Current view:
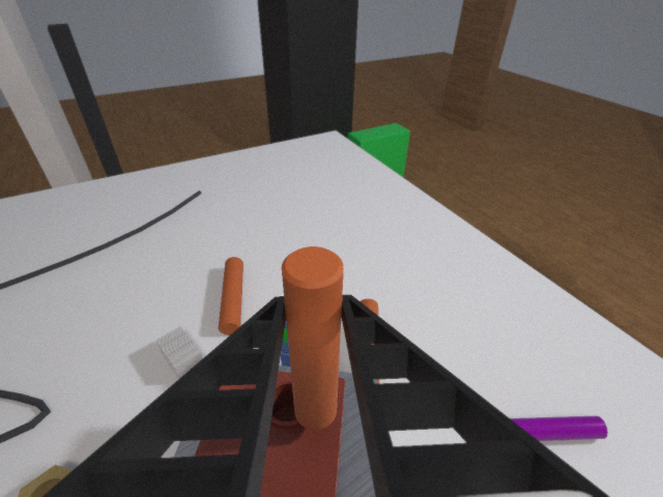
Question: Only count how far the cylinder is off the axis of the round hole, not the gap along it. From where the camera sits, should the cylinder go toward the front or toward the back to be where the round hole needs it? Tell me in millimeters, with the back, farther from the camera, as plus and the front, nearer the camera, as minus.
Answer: +11.2 mm
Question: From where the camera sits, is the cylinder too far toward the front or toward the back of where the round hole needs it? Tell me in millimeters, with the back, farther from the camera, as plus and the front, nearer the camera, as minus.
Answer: -11.2 mm
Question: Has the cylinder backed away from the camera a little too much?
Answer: No
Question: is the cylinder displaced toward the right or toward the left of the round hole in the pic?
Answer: toward the right
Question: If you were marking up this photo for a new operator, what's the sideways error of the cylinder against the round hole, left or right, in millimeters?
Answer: Right, 14.7 mm
